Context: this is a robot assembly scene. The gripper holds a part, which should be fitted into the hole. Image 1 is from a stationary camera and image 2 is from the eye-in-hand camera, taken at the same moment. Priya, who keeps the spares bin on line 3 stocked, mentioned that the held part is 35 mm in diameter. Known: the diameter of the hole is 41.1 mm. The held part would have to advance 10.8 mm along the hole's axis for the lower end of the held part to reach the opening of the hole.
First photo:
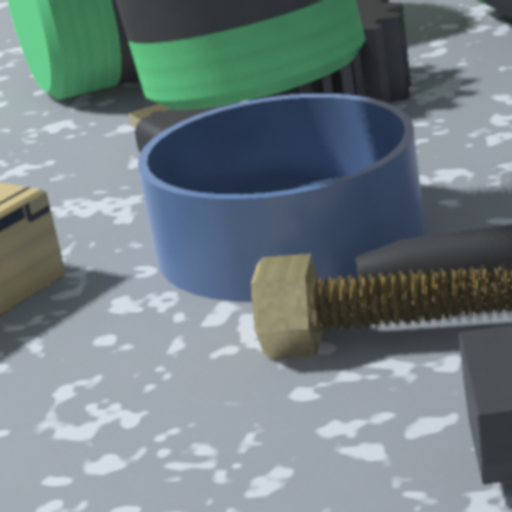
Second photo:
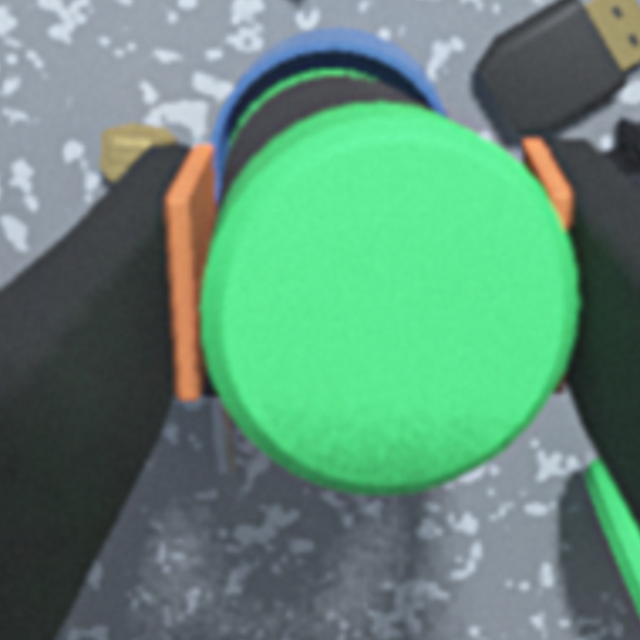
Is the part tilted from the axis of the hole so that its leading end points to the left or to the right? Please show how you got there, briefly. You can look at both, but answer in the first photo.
Leading end at (258, 77)
10 mm back along its center line: (241, 13)
If it were straight, that would be at (248, 13)
The difference has a component of 7.3 px to the left
At about 6.6 px/mm, that's 7.3 / 6.6 = 1.1 mm
Its tail end leans asin(1.1 / 10) = 6° that way, so its leading end points to the right
Final answer: right
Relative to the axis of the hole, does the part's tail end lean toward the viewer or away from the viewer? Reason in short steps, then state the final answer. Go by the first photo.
Leading end at (258, 77)
10 mm back along its center line: (241, 13)
If it were straight, that would be at (248, 13)
The difference has a component of 2.4 px away from the viewer
At about 1.84 px/mm, that's 2.4 / 1.84 = 1.3 mm
Its tail end leans asin(1.3 / 10) = 7° that way, so its leading end points toward the viewer
Final answer: away
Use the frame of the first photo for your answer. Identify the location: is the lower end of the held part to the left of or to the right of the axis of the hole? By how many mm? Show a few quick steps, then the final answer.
Leading end at (258, 77), hole at (276, 142)
Gap along the axis ≈ 10.8 mm
Pushed straight in, it lands at (268, 143)
Its miss has a component of 7.2 px to the left
Scale that way ≈ 6.33 px/mm
Offset = 7.2 / 6.33 = 1.1 mm
Final answer: 1.1 mm left
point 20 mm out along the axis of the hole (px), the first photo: (256, 17)
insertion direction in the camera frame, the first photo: [0.10, 0.85, 0.51]
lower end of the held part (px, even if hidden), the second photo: (330, 175)
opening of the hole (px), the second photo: (332, 163)
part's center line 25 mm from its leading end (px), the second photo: (346, 207)
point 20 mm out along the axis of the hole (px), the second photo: (328, 200)
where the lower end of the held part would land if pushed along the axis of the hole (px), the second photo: (332, 157)
